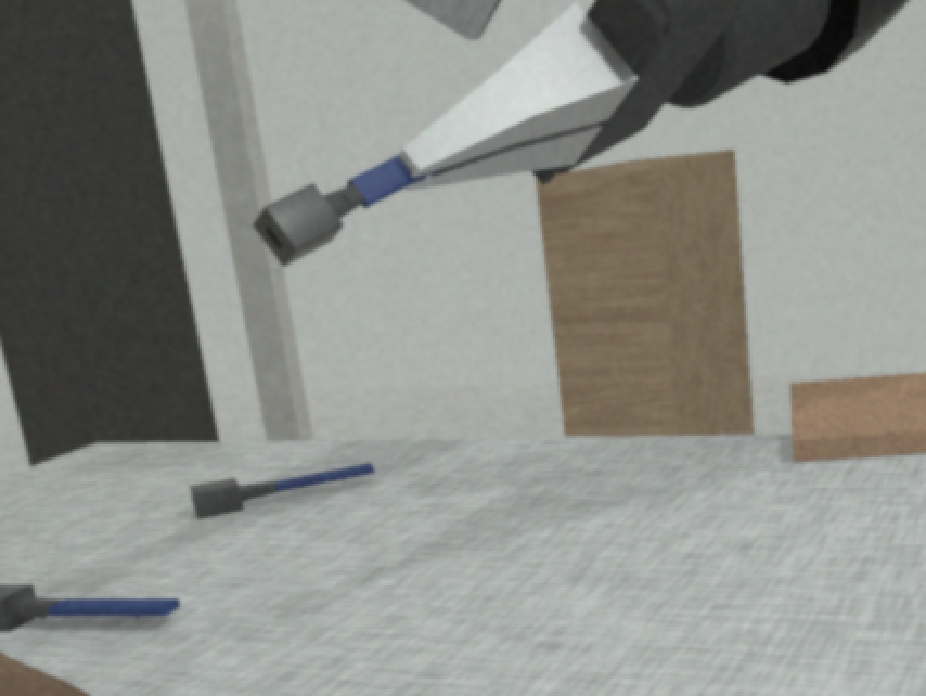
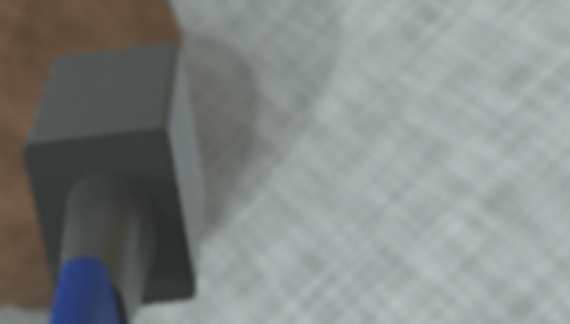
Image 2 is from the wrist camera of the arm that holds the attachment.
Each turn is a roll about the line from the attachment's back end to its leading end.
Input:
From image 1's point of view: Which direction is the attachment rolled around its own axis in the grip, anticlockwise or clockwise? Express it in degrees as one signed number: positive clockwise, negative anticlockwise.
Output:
7.0
